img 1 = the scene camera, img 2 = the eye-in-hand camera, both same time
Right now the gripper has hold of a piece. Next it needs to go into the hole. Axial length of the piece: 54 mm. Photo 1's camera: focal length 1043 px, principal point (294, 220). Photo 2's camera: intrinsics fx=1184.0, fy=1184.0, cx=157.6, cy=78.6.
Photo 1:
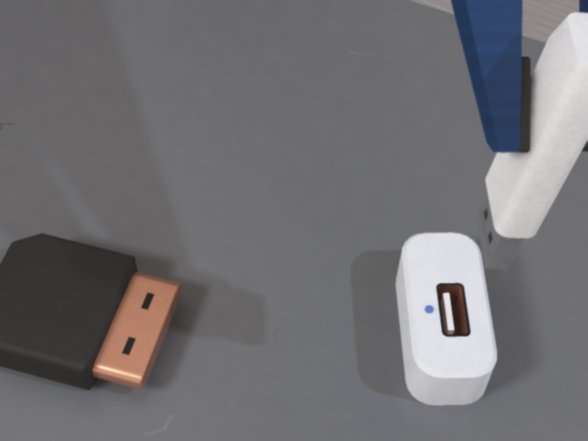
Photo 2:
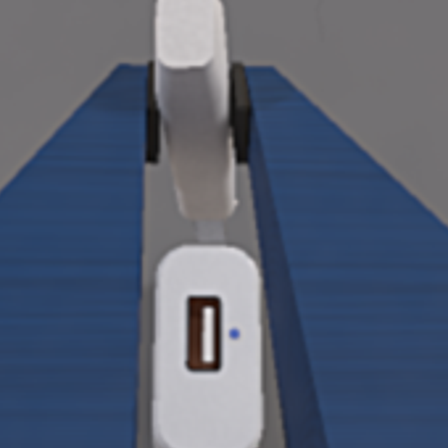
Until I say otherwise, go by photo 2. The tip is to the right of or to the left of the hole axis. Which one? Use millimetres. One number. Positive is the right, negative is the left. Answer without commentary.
-1
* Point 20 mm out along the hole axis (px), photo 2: (208, 298)
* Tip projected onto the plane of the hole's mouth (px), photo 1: (459, 342)
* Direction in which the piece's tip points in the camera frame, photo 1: [-0.12, 0.58, 0.81]
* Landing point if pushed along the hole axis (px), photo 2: (201, 287)
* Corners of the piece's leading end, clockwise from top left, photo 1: (475, 217), (497, 218), (507, 270), (484, 269)
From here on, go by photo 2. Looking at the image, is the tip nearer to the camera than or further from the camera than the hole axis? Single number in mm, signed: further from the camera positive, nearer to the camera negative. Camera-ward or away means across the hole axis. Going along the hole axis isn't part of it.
8
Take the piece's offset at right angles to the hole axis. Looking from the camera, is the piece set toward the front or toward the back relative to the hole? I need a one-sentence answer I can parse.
It is set toward the back.
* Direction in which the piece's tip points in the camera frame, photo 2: [0.09, 0.47, 0.88]
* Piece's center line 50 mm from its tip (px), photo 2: (188, 39)
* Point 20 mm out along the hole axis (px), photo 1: (467, 261)
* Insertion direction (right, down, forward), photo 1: [-0.03, 0.58, 0.82]
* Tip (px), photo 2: (211, 205)
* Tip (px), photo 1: (491, 243)
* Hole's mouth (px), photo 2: (203, 333)
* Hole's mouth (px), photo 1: (453, 309)
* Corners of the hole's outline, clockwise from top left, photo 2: (189, 298), (218, 298), (218, 369), (188, 368)
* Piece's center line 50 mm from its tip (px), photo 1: (583, 58)
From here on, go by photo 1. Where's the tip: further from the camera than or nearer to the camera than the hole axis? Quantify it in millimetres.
Nearer, 8 mm
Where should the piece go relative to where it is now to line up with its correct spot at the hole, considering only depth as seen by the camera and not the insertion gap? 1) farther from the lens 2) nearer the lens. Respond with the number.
1
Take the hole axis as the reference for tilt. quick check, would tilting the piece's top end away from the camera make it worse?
yes
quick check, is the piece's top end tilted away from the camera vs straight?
yes
